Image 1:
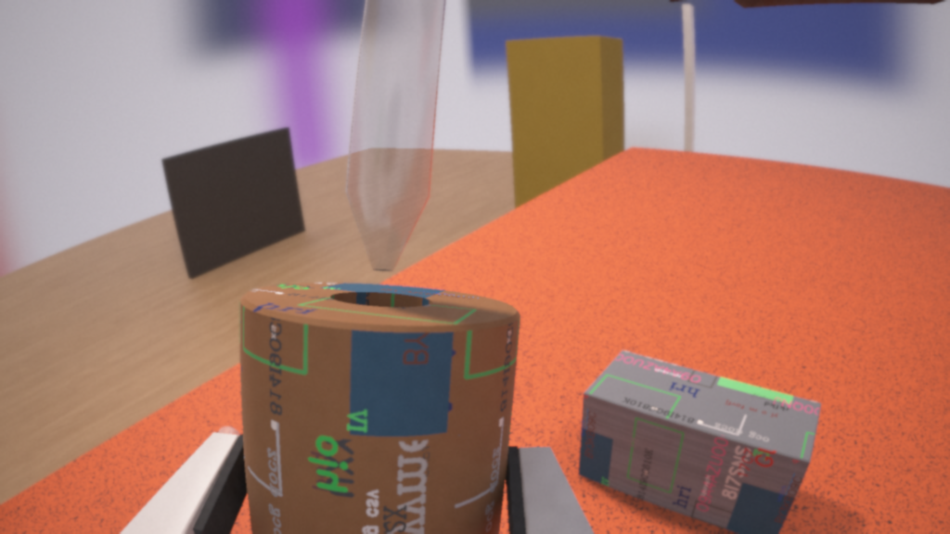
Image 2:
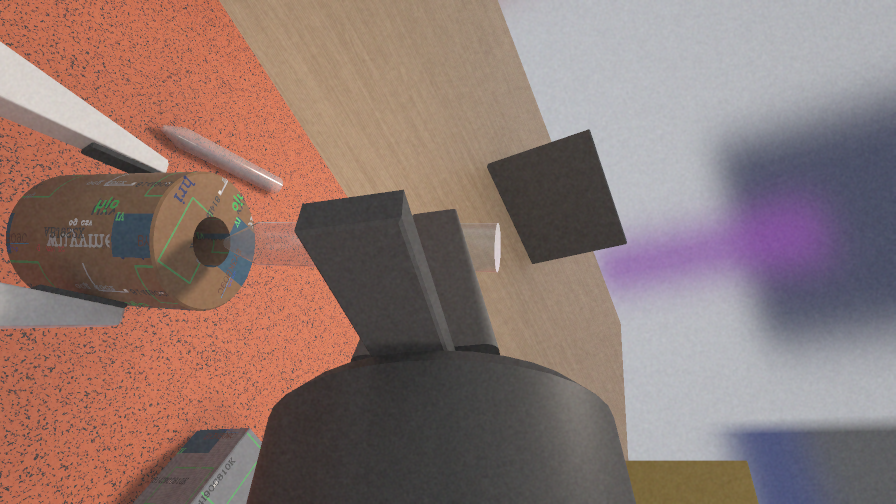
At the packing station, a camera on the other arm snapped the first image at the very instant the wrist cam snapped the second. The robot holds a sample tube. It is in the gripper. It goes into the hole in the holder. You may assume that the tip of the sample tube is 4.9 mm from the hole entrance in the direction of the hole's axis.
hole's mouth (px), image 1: [381, 298]
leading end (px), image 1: [382, 270]
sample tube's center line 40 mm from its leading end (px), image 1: [400, 48]
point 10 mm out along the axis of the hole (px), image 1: [384, 241]
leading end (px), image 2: [227, 243]
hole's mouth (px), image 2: [212, 242]
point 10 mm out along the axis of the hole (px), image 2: [237, 242]
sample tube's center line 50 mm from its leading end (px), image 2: [359, 245]
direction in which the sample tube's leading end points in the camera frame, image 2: [-0.97, -0.02, 0.25]
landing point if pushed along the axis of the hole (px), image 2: [215, 242]
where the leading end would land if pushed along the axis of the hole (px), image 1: [381, 297]

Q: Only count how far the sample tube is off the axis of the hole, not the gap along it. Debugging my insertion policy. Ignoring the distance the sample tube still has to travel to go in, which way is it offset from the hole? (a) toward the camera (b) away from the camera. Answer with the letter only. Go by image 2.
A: b

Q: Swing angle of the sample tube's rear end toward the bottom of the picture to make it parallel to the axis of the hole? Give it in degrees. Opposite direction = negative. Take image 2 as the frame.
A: 0

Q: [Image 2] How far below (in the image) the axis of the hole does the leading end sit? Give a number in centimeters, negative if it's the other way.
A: +0.02

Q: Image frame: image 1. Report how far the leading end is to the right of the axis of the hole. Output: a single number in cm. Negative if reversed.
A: 0.00

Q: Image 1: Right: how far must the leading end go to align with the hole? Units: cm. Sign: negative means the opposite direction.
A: 0.00
